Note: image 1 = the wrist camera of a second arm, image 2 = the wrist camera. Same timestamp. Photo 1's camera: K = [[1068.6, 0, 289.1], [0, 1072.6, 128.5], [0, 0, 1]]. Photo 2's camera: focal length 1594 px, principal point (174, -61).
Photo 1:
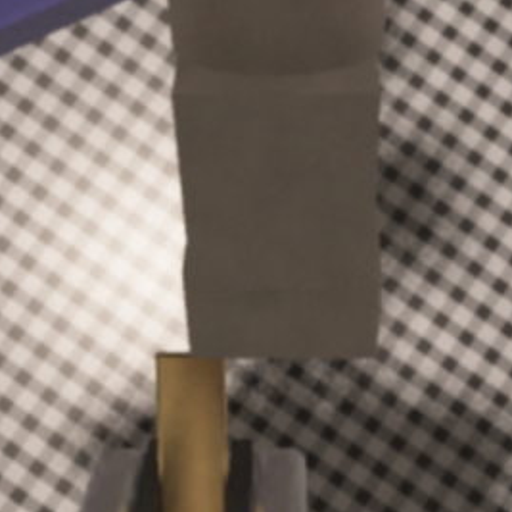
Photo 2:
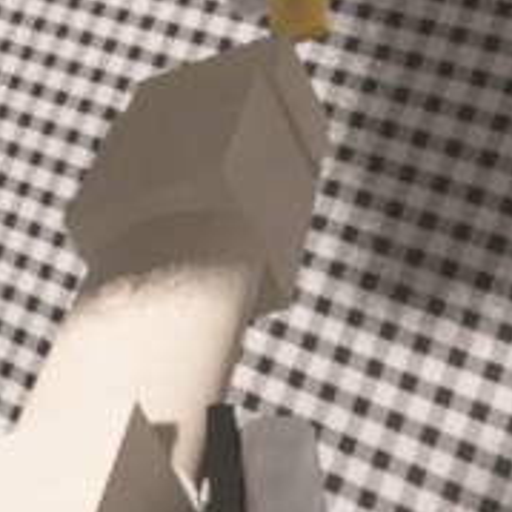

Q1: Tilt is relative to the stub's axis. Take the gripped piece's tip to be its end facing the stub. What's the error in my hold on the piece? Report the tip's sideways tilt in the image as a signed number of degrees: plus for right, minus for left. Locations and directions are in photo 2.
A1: 9°
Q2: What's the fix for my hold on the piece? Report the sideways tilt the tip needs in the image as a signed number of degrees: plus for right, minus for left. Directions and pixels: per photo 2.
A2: -9°
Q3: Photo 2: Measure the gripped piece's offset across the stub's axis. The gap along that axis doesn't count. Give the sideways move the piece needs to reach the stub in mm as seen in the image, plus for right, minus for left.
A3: +6.7 mm
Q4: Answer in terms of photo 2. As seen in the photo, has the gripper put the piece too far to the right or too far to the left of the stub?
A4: It has put it too far to the left.
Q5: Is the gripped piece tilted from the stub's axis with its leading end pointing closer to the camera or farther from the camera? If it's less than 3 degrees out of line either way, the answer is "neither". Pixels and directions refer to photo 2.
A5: Farther
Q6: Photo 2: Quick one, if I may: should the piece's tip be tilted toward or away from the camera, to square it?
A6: Toward
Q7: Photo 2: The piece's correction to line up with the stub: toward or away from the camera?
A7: Toward
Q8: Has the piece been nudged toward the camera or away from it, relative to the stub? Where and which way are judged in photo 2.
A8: Away from it
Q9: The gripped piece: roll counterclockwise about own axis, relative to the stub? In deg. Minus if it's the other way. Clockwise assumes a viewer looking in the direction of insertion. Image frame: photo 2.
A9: -1
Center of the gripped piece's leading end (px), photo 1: (284, 312)
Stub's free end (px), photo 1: (190, 354)
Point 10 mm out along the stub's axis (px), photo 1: (187, 255)
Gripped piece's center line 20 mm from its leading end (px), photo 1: (280, 147)
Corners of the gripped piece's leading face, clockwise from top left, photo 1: (198, 268), (371, 267), (378, 361), (188, 361)
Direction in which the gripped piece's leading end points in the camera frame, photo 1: [0.01, 0.80, 0.60]
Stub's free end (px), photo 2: (298, 39)
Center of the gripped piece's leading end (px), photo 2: (234, 104)
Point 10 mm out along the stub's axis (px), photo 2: (300, 110)
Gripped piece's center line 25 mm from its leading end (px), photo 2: (188, 230)
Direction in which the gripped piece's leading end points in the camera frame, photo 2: [0.20, -0.36, 0.91]
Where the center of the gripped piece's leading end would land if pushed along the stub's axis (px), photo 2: (234, 84)
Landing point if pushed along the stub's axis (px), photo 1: (284, 340)
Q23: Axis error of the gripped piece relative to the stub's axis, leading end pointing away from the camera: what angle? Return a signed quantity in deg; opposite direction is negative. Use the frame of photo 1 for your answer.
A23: +21
